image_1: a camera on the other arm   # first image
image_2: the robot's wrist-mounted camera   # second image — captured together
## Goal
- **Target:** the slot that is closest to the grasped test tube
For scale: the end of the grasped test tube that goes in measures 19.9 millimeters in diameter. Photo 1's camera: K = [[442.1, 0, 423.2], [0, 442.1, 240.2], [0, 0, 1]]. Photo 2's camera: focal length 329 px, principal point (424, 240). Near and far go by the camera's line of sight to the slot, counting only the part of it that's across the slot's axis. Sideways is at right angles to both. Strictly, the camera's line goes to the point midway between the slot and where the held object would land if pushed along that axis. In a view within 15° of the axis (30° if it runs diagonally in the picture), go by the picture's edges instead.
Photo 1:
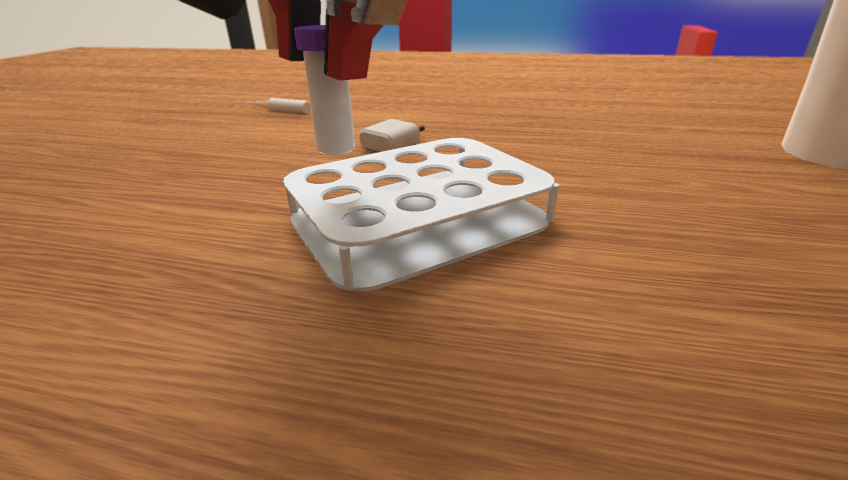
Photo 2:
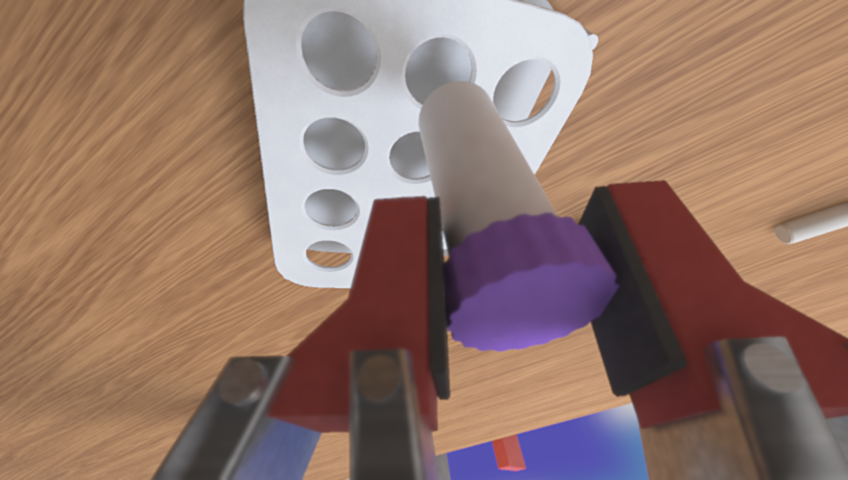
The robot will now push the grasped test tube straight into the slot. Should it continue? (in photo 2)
Yes. It's lined up and straight, so slide it straight in.
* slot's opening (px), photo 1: (341, 194)
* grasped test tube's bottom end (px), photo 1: (336, 149)
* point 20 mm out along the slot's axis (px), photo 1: (337, 160)
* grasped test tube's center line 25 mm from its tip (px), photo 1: (330, 100)
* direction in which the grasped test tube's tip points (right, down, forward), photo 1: [0.02, 0.86, 0.51]
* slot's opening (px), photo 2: (439, 76)
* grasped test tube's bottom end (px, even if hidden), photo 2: (455, 118)
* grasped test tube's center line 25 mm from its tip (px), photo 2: (477, 175)
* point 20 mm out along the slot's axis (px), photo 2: (451, 106)
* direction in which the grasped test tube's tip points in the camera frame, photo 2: [-0.13, -0.74, 0.66]
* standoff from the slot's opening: 26.1 mm
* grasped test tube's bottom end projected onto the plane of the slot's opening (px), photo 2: (439, 77)
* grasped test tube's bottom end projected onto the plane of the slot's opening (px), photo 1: (341, 193)
